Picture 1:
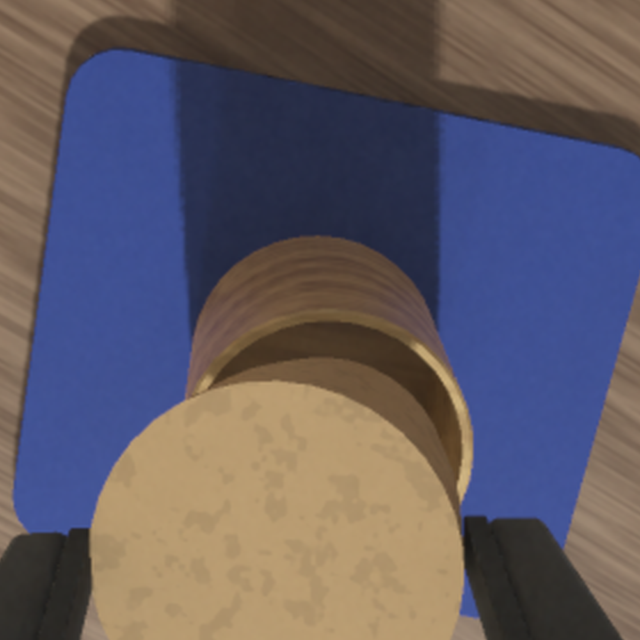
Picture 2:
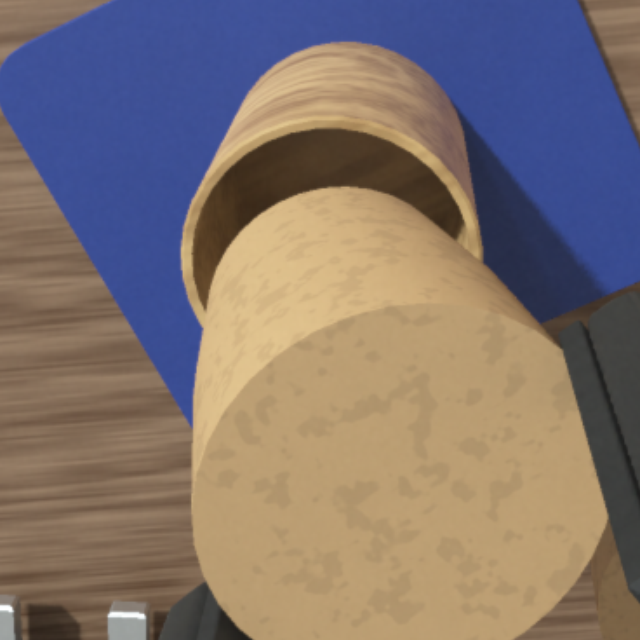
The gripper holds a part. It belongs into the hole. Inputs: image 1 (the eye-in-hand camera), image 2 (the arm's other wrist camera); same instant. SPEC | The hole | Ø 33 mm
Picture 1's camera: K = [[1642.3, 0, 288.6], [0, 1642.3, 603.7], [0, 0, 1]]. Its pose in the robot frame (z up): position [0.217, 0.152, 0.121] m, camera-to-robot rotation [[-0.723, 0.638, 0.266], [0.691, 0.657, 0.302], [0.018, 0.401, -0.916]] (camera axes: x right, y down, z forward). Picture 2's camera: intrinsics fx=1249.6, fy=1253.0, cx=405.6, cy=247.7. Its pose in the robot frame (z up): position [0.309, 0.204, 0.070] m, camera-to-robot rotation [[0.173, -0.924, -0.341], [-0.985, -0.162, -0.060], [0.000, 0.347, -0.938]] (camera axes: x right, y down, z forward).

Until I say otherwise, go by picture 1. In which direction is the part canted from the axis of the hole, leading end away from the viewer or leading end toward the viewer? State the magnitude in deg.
8.3 degrees away

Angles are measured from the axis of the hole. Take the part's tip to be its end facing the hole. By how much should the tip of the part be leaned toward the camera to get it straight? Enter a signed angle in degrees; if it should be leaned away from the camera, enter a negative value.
8.3°

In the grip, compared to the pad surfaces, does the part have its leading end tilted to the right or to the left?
Right

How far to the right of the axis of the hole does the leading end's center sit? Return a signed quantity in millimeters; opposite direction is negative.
-1

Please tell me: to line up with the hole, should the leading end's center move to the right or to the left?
Right

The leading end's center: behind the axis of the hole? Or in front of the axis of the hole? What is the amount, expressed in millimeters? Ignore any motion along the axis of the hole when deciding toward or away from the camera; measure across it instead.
1 mm in front

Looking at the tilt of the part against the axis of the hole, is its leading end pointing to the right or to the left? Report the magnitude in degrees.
8.0 degrees right

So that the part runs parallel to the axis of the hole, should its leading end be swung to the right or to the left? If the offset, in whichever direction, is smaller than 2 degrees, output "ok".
Left
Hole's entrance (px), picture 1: (326, 455)
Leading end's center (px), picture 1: (323, 481)
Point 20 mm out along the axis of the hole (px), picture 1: (333, 513)
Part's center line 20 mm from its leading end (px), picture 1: (300, 522)
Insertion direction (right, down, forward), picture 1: [-0.02, -0.40, 0.92]
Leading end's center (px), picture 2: (337, 310)
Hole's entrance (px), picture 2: (331, 264)
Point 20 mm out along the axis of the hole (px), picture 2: (321, 334)
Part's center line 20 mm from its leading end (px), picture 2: (369, 394)
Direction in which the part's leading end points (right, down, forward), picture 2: [-0.20, -0.35, 0.92]
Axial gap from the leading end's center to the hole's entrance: 13 mm
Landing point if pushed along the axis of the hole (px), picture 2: (343, 267)
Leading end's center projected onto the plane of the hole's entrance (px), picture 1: (319, 446)

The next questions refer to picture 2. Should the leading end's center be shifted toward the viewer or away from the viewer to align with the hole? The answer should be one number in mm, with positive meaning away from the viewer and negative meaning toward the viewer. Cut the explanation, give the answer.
0
